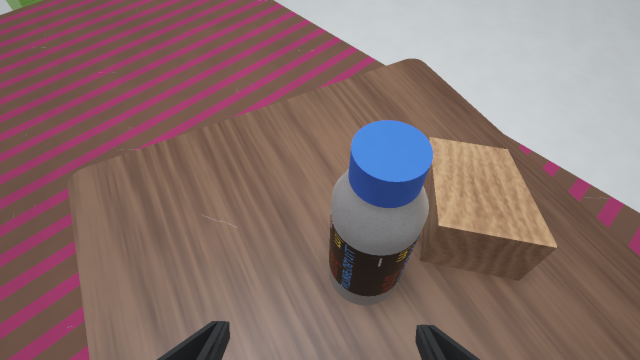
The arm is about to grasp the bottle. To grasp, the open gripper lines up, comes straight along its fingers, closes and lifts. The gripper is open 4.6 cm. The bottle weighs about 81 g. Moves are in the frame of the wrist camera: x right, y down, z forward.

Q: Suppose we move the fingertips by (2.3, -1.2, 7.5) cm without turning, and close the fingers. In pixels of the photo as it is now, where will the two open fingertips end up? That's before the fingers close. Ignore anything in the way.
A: (321, 234) and (423, 236)

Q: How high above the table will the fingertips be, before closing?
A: 5.2 cm

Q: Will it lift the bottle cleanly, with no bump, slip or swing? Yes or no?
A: Yes
